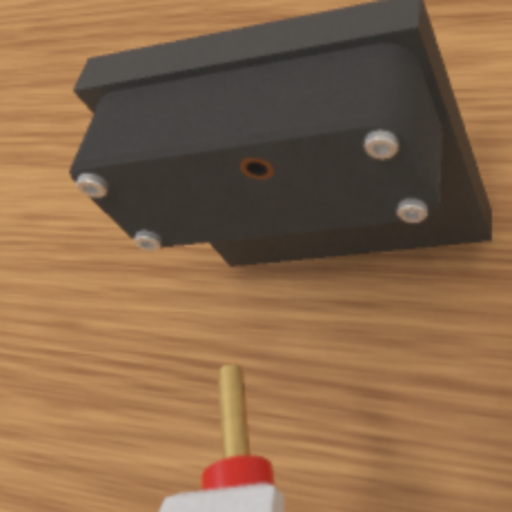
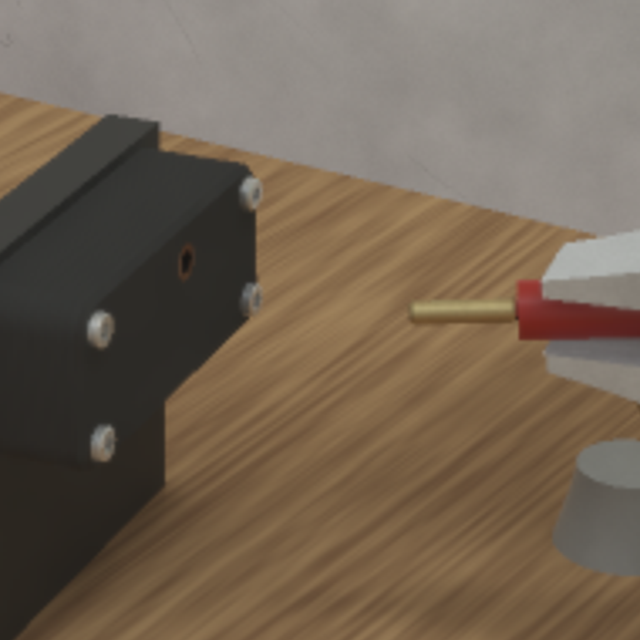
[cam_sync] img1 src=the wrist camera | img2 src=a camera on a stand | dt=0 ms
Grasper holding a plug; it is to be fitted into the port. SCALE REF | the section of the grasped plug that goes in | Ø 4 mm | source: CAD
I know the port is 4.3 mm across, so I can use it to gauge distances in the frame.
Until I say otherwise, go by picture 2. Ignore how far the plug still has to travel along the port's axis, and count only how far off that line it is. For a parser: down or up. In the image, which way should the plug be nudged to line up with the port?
up

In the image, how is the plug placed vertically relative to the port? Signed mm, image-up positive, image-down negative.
-1.9 mm

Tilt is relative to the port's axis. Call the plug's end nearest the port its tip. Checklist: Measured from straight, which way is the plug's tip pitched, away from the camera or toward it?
The tip is pitched 15° toward the camera.

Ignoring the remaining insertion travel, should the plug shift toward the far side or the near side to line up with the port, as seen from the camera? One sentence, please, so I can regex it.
It should shift toward the near side.

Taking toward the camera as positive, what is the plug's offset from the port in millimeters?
-3.2 mm

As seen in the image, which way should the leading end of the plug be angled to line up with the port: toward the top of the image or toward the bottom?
top

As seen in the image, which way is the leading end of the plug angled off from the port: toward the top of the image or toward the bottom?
bottom

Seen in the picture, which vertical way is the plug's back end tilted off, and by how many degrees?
Up, 12°
